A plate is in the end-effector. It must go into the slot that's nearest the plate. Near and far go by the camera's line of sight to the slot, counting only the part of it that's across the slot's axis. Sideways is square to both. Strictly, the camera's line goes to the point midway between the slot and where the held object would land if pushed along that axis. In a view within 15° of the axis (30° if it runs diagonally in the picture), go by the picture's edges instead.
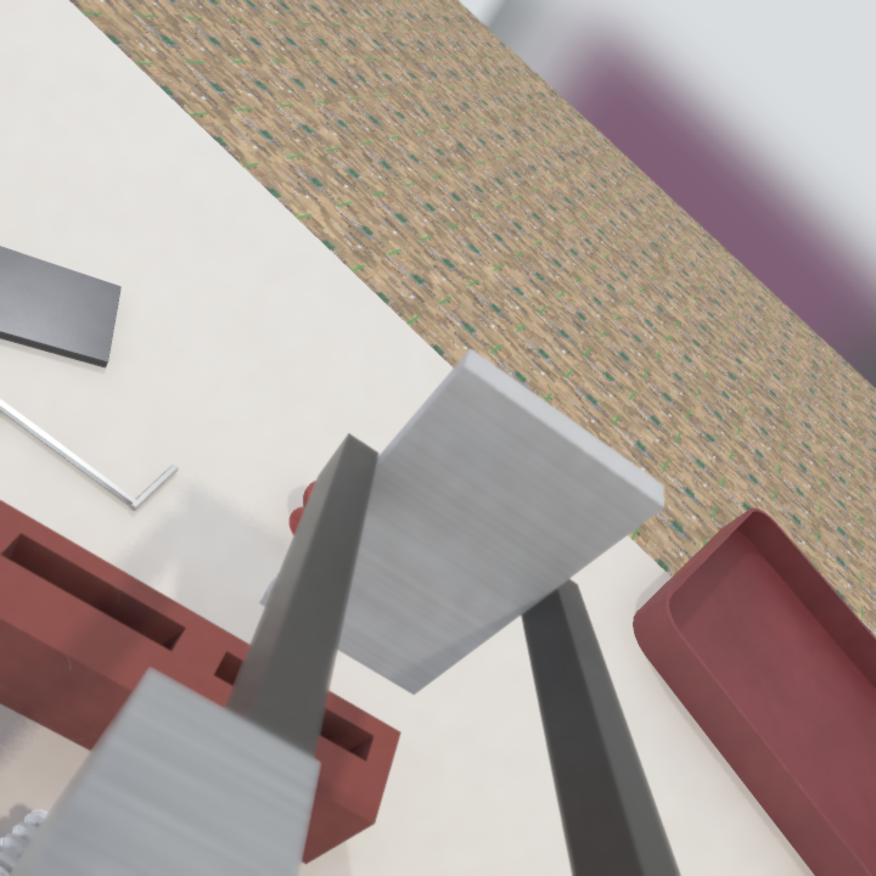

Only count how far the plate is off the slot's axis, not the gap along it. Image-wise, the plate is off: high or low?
High
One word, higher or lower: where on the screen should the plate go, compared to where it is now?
lower
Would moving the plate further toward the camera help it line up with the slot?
Yes
